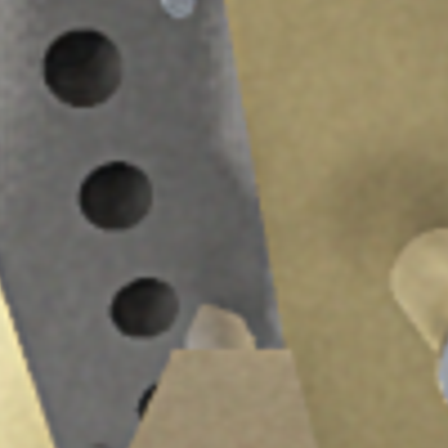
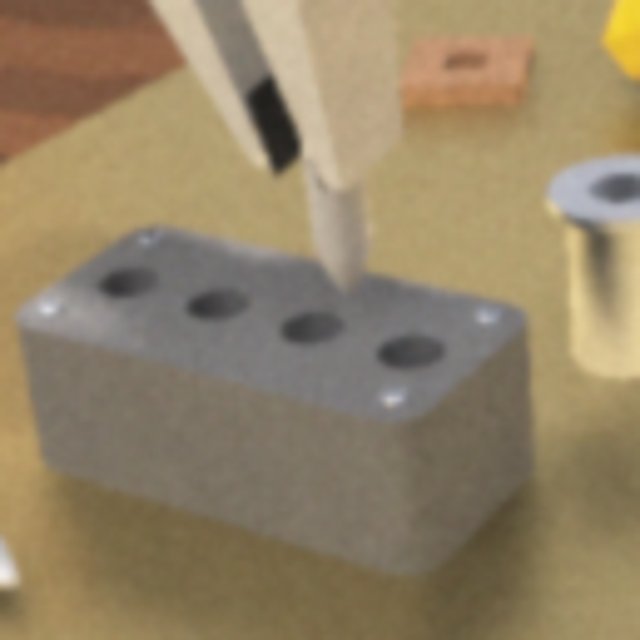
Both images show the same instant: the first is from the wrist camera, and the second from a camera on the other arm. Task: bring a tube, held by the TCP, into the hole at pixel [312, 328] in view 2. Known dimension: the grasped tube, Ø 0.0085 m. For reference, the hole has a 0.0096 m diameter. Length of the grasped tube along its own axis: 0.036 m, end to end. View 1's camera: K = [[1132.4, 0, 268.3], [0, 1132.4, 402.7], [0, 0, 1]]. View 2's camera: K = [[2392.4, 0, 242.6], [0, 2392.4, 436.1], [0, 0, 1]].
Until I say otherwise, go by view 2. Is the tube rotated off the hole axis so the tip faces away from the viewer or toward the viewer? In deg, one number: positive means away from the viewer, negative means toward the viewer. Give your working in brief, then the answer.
Tip at [349, 291]
10 mm back along its center line: [342, 231]
If it were straight, that would be at [343, 230]
The difference has a component of 1.1 px toward the viewer
At about 3.12 px/mm, that's 1.1 / 3.12 = 0.4 mm
Its tail end leans asin(0.4 / 10) = 2° that way, so its tip points away from the viewer
=> 2

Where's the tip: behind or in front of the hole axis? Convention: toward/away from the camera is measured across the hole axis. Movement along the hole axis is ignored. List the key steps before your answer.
View 2: tip at [349, 291], hole at [312, 328]
View 1: tip at [206, 310], hole at [145, 308]
Let g be the gap along the axis, d the offset away from view 2's camera, and s the offset to the right in view 2
s ≈ 5.9 mm
In view 2 it looks 4.6 mm out along the axis: 0.88 g + 0.48 d = 4.6
In view 1 it looks 7.8 mm across the axis (right is positive): 0.85 d + 0.53 s = 7.8
Solving: g = 2.2 mm, d = 5.5 mm
=> Behind
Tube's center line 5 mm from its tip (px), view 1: [213, 329]
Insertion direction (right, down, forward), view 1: [-0.26, -0.55, 0.80]
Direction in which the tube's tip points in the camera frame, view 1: [-0.23, -0.56, 0.79]
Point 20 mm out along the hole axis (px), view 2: [298, 203]
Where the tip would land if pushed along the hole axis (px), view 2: [350, 305]
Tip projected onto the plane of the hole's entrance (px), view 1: [202, 302]
